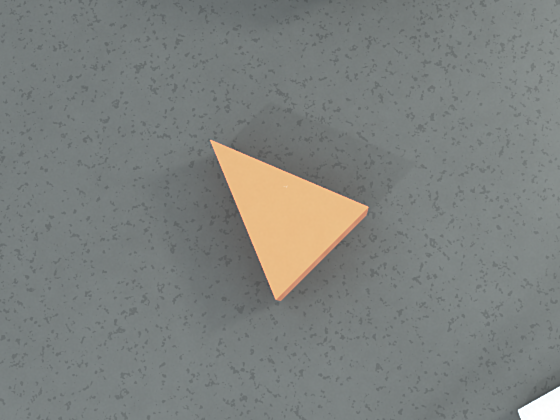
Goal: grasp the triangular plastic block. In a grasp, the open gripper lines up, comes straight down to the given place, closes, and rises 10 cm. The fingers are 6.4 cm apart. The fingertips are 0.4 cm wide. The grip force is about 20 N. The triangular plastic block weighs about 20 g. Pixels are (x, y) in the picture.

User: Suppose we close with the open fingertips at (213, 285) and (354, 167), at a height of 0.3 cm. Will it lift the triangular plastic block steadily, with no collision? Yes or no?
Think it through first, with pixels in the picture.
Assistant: Way in: clear.
The fingers overlap it by 1.6 cm from their tips.
Width at the pads: 3.0 cm
Once gripped, the pads press on it about 20° from head-on.
Weight: about 20 g
Center of mass: (286, 218), 0.1 cm horizontally from the middle of where it's gripped
The pads can hold that.
Answer: Yes
